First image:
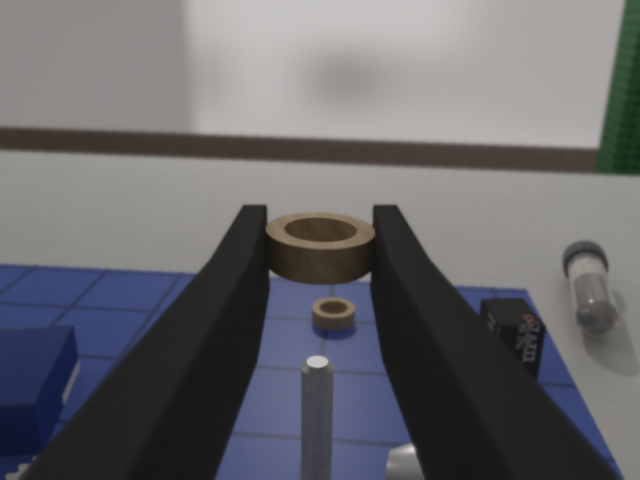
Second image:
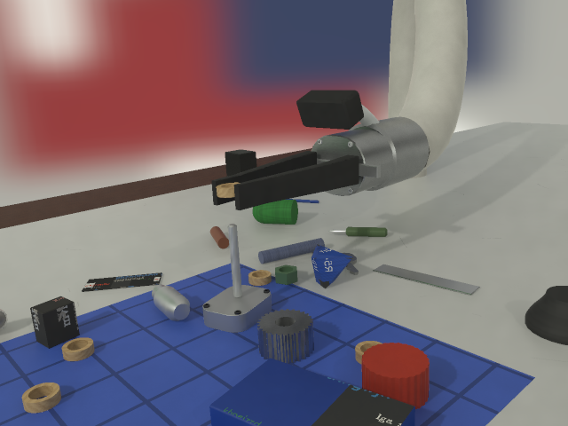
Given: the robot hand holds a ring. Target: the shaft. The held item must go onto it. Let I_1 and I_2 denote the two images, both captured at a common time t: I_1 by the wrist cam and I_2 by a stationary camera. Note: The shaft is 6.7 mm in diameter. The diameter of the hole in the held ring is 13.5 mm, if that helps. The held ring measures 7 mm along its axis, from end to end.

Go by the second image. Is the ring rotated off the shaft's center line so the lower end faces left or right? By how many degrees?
right, 1.6°
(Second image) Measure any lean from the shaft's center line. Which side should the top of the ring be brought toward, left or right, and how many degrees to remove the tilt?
Right, 1.6°
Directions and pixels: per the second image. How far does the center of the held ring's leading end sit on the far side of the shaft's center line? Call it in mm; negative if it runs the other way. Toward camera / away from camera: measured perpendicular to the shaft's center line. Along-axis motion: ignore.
1.1
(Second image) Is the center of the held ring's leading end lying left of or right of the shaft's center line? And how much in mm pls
right, 1.1 mm
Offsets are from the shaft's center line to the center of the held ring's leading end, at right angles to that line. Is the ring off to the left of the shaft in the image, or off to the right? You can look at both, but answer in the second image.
It's off to the right.
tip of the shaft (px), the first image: (317,361)
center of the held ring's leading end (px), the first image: (319,263)
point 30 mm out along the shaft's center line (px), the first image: (319,222)
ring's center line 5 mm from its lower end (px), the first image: (320,238)
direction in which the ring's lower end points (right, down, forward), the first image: [-0.04, 0.94, 0.35]
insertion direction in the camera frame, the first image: [-0.01, 0.93, 0.36]
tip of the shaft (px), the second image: (232,224)
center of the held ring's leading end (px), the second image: (231,194)
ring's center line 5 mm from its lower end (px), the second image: (230,188)
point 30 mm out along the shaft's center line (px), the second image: (228,185)
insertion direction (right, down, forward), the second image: [0.05, 0.96, 0.26]
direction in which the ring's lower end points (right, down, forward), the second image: [0.08, 0.96, 0.25]
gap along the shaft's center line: 22.4 mm
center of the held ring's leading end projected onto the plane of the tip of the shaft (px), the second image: (233,224)
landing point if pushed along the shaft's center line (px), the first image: (318,365)
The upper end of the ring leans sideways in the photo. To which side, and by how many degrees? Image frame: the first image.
Right, 1.5°
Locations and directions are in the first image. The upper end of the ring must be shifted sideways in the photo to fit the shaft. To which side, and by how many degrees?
Left, 1.5°
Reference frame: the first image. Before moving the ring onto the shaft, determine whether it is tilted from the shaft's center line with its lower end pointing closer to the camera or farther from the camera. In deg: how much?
closer, 0.8°
